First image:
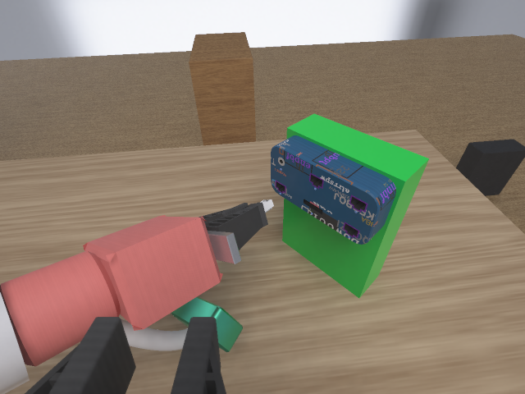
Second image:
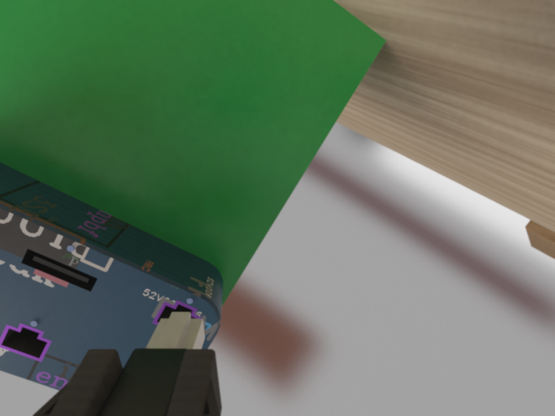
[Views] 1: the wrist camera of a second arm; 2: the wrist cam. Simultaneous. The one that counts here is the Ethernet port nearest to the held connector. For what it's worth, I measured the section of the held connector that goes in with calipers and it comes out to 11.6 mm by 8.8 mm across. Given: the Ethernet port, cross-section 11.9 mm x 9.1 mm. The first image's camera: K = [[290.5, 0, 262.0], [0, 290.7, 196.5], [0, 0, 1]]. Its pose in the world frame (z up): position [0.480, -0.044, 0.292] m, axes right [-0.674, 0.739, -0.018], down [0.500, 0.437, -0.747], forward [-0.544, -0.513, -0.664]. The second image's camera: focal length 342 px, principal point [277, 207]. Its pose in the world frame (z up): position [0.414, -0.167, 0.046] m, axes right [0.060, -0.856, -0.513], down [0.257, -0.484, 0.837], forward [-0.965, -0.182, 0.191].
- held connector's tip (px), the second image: [183, 327]
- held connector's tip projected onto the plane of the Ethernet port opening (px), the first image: [280, 194]
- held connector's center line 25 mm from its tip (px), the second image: [151, 407]
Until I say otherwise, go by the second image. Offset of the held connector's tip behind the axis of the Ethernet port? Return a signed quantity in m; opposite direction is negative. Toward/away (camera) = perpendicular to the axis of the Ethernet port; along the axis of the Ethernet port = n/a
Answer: -0.0096
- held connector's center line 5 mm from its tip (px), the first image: [265, 205]
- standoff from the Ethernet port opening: 0.0163 m
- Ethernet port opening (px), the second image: [178, 320]
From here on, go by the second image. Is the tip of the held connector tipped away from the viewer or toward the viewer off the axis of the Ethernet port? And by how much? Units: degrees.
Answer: toward, 5.3°
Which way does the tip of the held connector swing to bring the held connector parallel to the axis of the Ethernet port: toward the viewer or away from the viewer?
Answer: away
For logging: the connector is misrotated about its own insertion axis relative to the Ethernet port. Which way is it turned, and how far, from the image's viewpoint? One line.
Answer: counterclockwise 31.7 degrees
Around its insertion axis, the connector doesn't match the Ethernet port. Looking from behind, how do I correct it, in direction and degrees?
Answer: Clockwise by 31.7°
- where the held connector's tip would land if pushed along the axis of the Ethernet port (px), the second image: [190, 296]
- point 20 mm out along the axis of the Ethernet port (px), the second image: [166, 364]
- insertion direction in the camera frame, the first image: [0.72, -0.47, 0.51]
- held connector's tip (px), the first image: [268, 202]
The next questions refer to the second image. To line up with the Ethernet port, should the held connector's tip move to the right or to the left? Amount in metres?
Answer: left, 0.0021 m
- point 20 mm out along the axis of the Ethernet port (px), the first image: [265, 196]
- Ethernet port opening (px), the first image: [280, 186]
